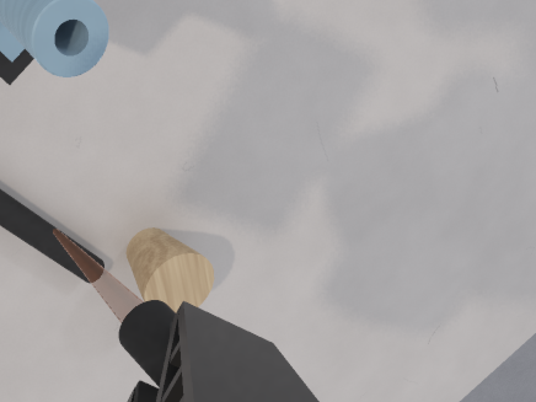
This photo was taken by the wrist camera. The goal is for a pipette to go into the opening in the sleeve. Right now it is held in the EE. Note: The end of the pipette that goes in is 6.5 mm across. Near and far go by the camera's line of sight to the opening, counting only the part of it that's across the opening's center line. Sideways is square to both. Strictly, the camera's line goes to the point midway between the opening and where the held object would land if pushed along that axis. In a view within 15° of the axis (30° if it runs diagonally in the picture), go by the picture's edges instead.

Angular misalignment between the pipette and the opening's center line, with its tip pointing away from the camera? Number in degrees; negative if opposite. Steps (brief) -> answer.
If it were straight, the pipette would be seen about 37° from end-on
It's seen about 40° from end-on
Its tail end leans 40 - 37 = 3° further from the camera, so its tip points nearer to the camera
=> -3
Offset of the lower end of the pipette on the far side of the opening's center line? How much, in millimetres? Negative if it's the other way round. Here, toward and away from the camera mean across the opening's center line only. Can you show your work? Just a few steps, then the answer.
Tip at x=55, y=231, opening at x=71, y=37
Gap along the axis ≈ 2.1 mm
Pushed straight in, it lands at x=51, y=226
Its miss has a component of 128.8 px further from the camera
Scale that way ≈ 4.29 px/mm
Offset = 128.8 / 4.29 = 30.0 mm
=> 30.0
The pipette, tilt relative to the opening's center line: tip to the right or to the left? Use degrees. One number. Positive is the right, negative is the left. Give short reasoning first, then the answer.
Tip at x=55, y=231
30 mm back along its center line: x=124, y=303
If it were straight, that would be at x=111, y=308
The difference has a component of 12.4 px to the right
At about 5.12 px/mm, that's 12.4 / 5.12 = 2.4 mm
Its tail end leans asin(2.4 / 30) = 5° that way, so its tip points to the left
=> -5
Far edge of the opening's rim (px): x=81, y=51
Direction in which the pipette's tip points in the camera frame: [-0.55, -0.57, 0.62]
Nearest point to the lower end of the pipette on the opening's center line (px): x=75, y=41
